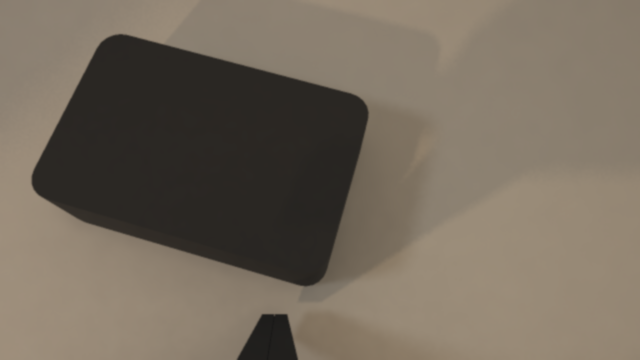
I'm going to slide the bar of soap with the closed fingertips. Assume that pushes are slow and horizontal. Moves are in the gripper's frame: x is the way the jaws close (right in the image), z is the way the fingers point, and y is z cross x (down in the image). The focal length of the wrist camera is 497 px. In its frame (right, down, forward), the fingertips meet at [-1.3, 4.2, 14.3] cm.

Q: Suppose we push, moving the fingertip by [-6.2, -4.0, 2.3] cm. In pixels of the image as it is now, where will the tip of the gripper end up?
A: [80, 175]

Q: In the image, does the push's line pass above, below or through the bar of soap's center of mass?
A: Below it

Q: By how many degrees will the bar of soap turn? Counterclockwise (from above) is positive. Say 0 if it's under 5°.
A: -14
